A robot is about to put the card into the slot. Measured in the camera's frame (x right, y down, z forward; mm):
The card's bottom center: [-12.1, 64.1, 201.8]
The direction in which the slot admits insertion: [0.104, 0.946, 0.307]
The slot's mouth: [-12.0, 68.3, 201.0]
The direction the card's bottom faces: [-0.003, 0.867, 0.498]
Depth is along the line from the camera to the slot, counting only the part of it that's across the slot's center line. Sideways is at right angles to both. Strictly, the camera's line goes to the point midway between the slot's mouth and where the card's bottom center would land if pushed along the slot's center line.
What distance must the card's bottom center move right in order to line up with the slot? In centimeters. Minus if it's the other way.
-0.05
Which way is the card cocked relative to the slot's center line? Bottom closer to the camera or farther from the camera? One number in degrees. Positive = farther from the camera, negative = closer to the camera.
13
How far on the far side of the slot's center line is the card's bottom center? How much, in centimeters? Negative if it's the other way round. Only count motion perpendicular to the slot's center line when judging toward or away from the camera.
0.20
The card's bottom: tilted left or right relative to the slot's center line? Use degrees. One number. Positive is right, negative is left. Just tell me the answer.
-4
